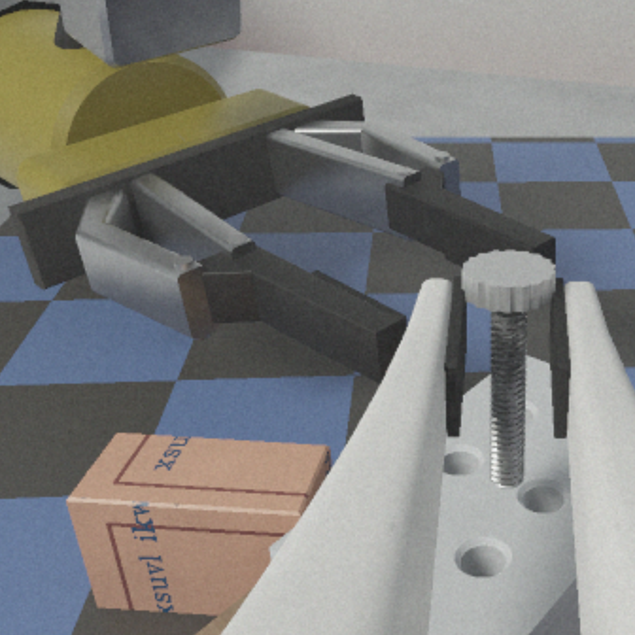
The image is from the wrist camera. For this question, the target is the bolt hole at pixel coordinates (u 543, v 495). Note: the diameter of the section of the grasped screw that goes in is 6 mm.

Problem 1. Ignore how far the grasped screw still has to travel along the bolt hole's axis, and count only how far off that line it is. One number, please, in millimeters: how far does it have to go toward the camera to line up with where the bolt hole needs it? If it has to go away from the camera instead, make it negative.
-3.3 mm
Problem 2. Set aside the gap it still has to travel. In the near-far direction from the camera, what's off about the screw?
It's too near the camera.
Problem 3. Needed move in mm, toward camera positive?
-3.3 mm
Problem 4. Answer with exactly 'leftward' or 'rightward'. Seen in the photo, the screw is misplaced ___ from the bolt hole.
leftward
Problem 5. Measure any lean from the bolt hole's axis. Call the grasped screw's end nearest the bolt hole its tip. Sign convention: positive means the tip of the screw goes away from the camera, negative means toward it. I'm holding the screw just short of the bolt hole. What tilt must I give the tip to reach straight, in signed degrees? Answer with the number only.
3.3
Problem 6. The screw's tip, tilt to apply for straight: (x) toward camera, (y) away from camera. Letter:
y
